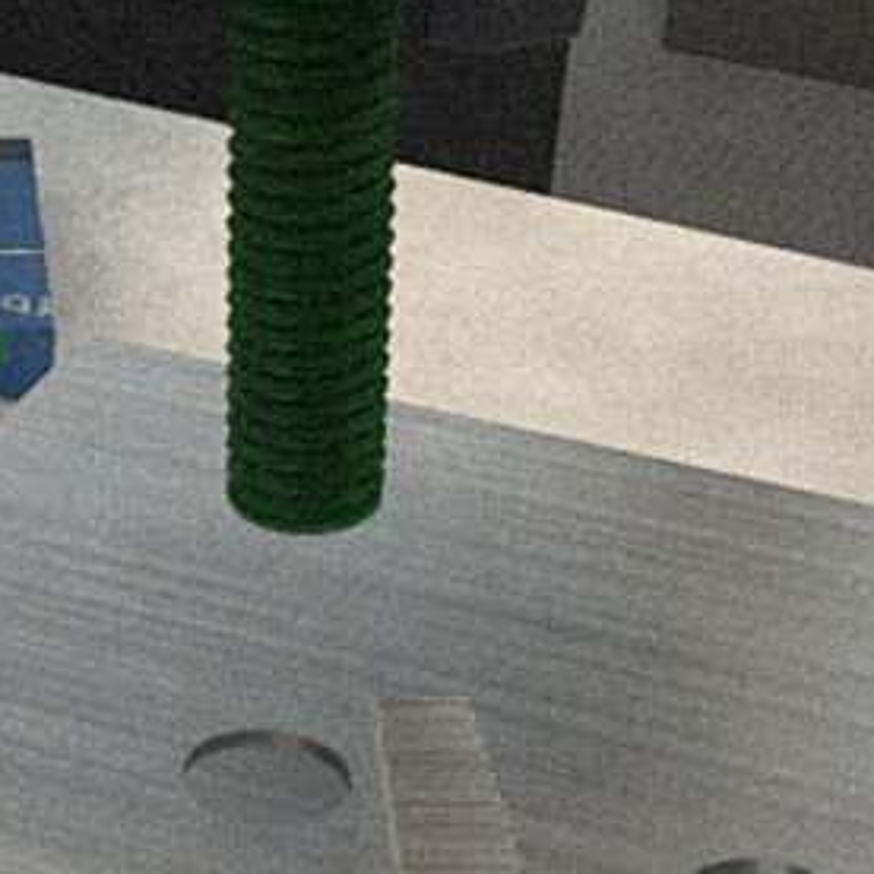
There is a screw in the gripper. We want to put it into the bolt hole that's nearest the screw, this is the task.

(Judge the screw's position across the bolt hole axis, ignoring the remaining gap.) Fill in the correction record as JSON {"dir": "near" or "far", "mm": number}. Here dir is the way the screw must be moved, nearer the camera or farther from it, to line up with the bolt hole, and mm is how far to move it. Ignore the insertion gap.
{"dir": "near", "mm": 3}
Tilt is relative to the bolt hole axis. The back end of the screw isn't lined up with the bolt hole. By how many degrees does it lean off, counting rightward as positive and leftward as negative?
-3°
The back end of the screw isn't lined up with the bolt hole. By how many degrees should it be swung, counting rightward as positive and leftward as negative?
+3°
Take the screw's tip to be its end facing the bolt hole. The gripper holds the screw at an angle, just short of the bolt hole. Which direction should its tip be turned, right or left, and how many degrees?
Left, 3 degrees
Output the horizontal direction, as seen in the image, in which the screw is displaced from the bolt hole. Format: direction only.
right
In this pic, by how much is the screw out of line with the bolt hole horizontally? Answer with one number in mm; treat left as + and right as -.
-1 mm
